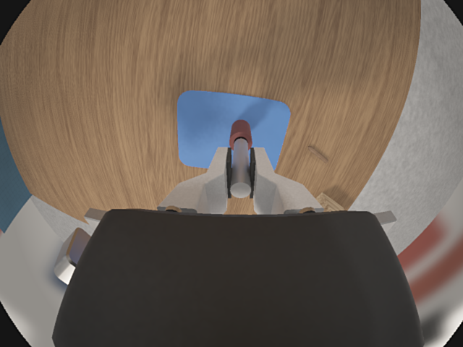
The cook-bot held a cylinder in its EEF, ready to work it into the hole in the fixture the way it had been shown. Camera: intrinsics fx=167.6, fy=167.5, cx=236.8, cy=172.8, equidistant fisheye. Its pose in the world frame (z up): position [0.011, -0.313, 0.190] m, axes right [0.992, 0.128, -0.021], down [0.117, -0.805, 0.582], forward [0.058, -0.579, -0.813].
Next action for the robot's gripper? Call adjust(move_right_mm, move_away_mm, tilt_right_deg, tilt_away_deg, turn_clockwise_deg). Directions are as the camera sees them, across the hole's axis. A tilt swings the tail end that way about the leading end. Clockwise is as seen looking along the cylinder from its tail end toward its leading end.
adjust(-0.1, 0.0, 0, 0, 0)
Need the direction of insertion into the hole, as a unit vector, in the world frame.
[0.00, 0.00, -1.00]
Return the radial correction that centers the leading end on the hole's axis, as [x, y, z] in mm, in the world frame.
[-0.1, 0.0, 0.0]
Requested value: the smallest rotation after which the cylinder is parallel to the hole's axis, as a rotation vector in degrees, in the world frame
[0, 0, 0]
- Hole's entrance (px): (240, 142)
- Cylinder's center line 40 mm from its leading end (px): (240, 180)
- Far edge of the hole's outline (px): (240, 149)
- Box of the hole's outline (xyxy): [233, 136, 247, 149]
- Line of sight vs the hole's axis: 25°
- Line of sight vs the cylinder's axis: 26°
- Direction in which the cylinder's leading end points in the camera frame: [0.02, -0.58, 0.81]
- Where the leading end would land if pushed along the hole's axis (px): (240, 142)
